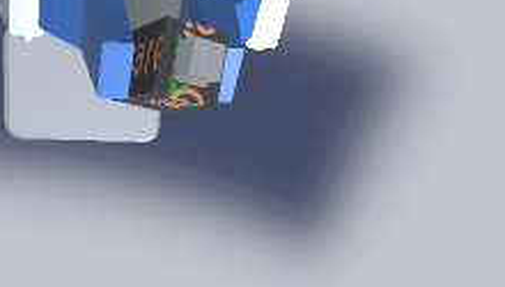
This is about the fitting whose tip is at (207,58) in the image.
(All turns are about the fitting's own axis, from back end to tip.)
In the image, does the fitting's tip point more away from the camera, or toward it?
toward

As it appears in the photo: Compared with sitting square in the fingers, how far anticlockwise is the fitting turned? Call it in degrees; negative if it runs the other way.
-10.1

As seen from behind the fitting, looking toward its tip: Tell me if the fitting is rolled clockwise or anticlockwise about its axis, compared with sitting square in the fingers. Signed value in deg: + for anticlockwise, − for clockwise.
+10.1
